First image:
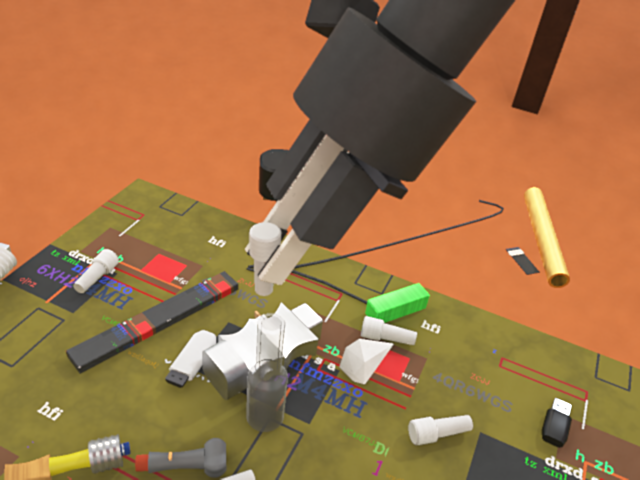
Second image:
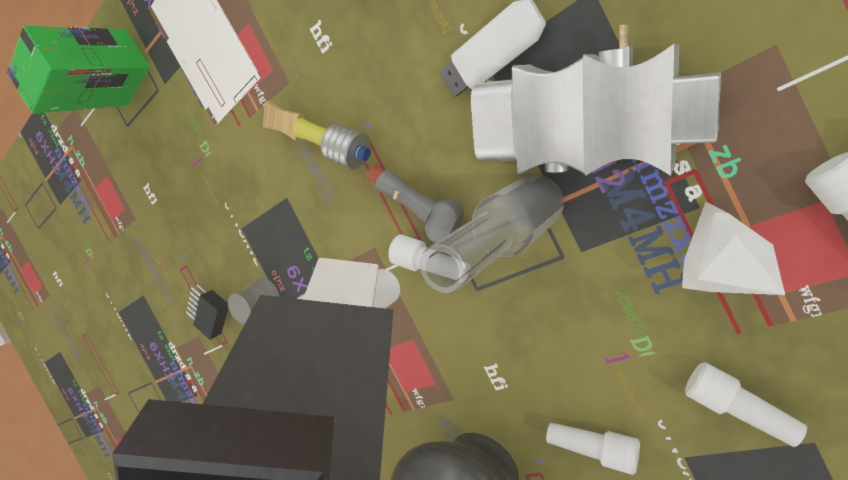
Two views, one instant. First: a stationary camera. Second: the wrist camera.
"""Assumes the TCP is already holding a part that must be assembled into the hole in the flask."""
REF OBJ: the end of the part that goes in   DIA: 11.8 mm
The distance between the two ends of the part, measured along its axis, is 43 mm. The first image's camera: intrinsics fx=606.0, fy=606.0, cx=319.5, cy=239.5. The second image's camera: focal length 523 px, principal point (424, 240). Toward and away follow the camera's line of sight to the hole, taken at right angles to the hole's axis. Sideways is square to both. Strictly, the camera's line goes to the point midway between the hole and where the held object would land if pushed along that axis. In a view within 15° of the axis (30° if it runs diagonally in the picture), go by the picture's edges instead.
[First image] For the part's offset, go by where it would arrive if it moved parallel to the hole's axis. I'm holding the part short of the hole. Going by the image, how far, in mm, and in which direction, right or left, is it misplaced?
6 mm, left
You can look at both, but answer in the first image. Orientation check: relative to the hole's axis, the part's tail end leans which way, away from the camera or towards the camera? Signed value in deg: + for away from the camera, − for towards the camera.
1
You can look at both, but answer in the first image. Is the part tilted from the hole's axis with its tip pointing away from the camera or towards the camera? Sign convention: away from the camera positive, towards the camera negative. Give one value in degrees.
-1
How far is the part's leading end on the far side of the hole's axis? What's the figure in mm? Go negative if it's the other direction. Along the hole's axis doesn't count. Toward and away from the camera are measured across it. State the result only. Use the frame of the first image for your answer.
1
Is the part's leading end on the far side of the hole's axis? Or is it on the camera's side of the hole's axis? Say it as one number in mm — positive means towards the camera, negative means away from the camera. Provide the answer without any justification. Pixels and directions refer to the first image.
-1
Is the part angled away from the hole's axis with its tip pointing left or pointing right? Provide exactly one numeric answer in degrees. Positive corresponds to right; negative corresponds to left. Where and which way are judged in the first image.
1
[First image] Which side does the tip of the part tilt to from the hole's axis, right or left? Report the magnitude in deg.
Right, 1 degree
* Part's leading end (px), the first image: (263, 289)
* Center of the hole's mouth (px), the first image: (271, 323)
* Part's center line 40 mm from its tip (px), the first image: (265, 234)
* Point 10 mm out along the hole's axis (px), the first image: (272, 311)
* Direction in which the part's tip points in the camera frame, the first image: [-0.08, 0.77, 0.63]
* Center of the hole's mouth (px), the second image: (441, 269)
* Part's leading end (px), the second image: (384, 286)
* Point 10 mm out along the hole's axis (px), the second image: (426, 280)
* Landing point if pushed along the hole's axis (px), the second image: (430, 256)
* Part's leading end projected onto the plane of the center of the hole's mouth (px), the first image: (262, 321)
